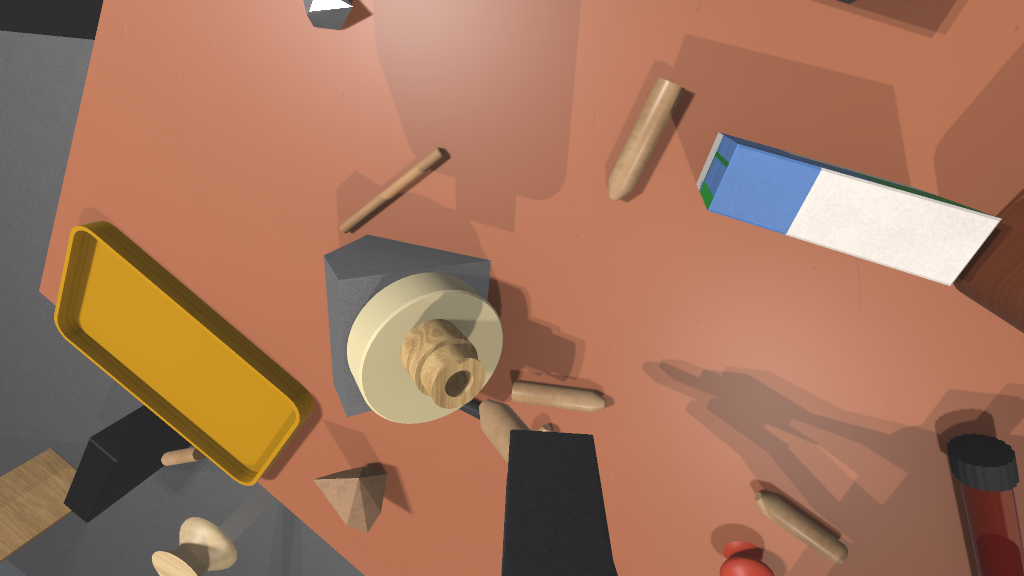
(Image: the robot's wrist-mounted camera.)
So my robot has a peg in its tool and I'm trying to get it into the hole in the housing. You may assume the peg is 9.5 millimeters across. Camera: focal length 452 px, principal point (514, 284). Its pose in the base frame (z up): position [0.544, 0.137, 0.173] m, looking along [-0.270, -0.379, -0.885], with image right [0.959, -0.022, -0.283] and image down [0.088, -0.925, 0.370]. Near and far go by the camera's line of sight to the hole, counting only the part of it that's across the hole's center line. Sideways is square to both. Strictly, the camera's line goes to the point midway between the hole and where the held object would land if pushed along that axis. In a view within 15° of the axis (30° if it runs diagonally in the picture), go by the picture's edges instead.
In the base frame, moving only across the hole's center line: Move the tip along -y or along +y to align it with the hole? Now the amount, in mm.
-y, 14 mm
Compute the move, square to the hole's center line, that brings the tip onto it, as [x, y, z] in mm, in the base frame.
[2.3, -14.4, -4.8]
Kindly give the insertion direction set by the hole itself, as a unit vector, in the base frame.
[-0.74, 0.10, -0.66]
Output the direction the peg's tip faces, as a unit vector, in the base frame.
[-0.77, 0.15, -0.62]
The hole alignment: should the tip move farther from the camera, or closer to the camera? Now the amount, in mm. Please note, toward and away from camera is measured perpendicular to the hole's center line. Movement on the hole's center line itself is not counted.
Farther, 15 mm
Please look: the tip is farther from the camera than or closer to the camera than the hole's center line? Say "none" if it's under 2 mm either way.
Closer
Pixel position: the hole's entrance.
(459, 383)
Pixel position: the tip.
(485, 405)
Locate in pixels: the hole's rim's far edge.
(466, 392)
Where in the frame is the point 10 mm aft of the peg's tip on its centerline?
(505, 429)
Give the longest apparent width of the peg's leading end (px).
15 px
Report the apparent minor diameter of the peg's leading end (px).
9 px
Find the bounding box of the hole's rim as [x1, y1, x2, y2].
[445, 370, 473, 396]
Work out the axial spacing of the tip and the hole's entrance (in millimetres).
28 mm
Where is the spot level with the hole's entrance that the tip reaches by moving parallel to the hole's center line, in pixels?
(443, 353)
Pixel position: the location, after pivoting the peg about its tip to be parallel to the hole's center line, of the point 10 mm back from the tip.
(503, 428)
